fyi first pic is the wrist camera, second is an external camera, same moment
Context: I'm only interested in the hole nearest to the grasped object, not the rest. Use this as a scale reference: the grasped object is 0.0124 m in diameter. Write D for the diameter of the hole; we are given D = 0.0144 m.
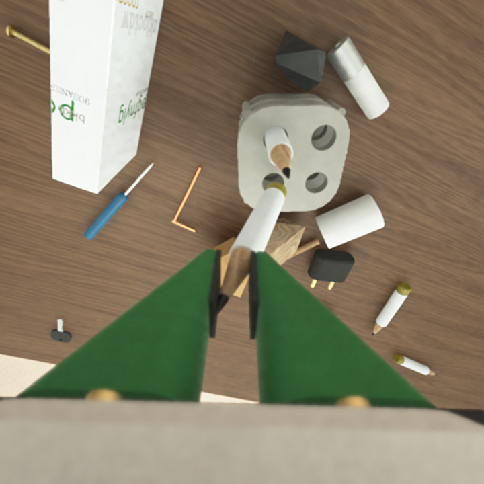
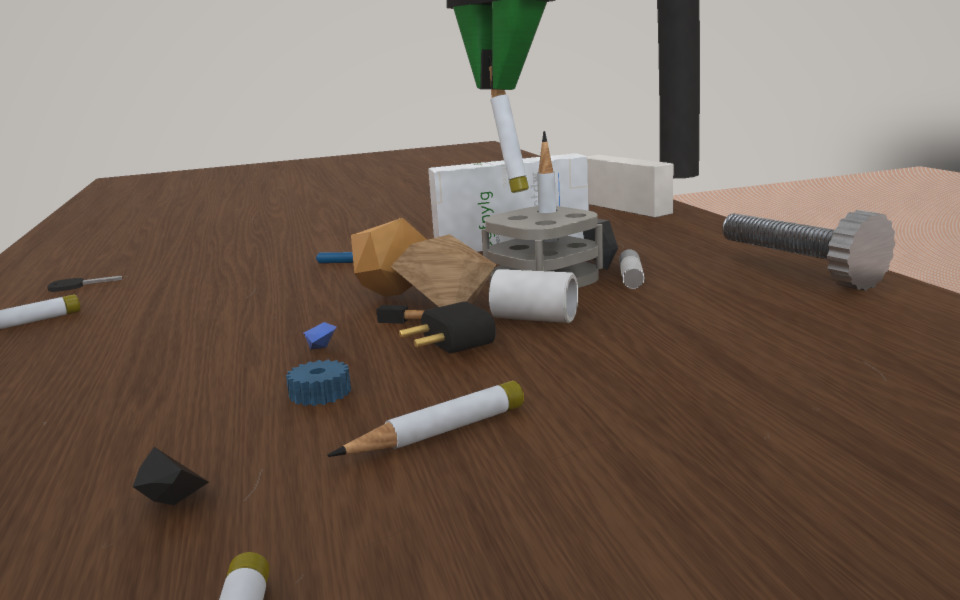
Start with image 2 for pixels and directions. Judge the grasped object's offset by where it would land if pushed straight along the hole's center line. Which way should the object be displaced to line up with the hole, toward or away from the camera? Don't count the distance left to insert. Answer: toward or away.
toward
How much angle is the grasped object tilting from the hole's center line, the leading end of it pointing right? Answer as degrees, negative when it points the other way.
+10
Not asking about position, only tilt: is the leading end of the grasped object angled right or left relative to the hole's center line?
right
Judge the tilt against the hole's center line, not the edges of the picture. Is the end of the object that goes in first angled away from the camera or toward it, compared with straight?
toward
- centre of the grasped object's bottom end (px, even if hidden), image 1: (276, 191)
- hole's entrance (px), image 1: (273, 183)
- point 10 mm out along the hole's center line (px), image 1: (274, 190)
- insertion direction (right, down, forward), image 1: [0.01, -0.60, 0.80]
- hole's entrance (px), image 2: (517, 217)
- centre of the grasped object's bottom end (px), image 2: (520, 191)
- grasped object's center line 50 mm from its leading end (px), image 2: (504, 118)
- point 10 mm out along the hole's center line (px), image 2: (516, 203)
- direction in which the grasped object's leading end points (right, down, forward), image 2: [0.22, 0.97, 0.04]
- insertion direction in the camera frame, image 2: [0.06, 0.95, 0.30]
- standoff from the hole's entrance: 0.0178 m
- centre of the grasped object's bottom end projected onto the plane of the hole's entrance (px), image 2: (521, 217)
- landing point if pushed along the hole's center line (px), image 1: (273, 178)
